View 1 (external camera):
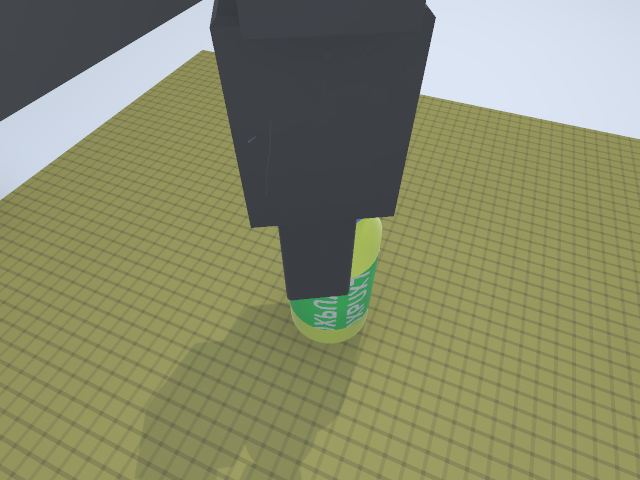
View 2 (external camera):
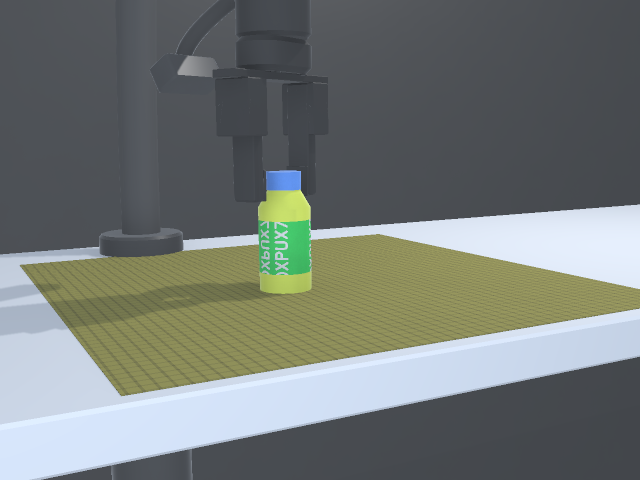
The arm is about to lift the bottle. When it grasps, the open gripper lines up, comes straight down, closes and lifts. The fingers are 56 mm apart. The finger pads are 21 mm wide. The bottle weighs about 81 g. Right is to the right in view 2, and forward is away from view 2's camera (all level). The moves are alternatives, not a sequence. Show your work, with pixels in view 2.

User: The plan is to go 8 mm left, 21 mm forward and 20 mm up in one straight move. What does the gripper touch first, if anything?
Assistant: Path of the gripper's tip: [277, 198] to [268, 171]
Height above the table: 74 mm to 94 mm
Nothing is in the way.
Answer: Nothing

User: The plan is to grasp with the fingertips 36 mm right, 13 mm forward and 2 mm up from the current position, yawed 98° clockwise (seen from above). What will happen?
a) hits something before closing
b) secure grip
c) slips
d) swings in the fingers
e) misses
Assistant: Open fingertips: [296, 192] and [346, 195]
Their height above the table: 76 mm
Way in: clear.
Between the pads: nothing. They close 9 mm to the side of it.
Answer: e

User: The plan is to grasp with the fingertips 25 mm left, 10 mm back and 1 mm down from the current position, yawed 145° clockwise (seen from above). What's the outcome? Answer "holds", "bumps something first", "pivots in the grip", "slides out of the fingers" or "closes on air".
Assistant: Open fingertips: [247, 197] and [242, 203]
Their height above the table: 73 mm
Way in: clear.
Between the pads: nothing. They close 3 mm to the side of it.
Answer: closes on air

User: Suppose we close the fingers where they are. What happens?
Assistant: Open fingertips: [255, 200] and [296, 195]
Their height above the table: 74 mm
Way in: clear.
The fingers overlap it by 22 mm from their tips.
Width at the pads: 33 mm
Once gripped, the pads press on it about 30° from head-on.
Weight: about 81 g
Center of mass: [284, 237], 7 mm horizontally from the middle of where it's gripped
The pads can hold that.
Answer: It's held firmly, and lifts cleanly.

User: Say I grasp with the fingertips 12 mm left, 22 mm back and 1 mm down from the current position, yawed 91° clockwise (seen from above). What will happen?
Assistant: Open fingertips: [233, 200] and [288, 203]
Their height above the table: 72 mm
Way in: clear.
The fingers overlap it by 23 mm from their tips.
They meet a corner or a slope.
That's too steep for friction to hold.
Answer: It slips out as the fingers close.

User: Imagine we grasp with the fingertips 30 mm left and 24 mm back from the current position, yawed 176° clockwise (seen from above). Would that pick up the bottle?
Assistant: Open fingertips: [215, 203] and [257, 197]
Their height above the table: 74 mm
Way in: a finger hits the bottle at [268, 171].
Answer: No.

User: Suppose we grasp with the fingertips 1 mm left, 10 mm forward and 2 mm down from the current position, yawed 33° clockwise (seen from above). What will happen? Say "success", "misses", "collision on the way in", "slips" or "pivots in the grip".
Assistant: Open fingertips: [244, 201] and [307, 197]
Their height above the table: 71 mm
Way in: clear.
The fingers overlap it by 24 mm from their tips.
They meet a corner or a slope.
That's too steep for friction to hold.
Answer: slips

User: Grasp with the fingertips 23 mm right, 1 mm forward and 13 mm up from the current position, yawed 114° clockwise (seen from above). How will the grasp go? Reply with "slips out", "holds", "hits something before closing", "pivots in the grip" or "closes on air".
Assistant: Open fingertips: [287, 180] and [323, 183]
Their height above the table: 87 mm
Way in: clear.
The fingers overlap it by 9 mm from their tips.
They meet a corner or a slope.
That's too steep for friction to hold.
Answer: slips out
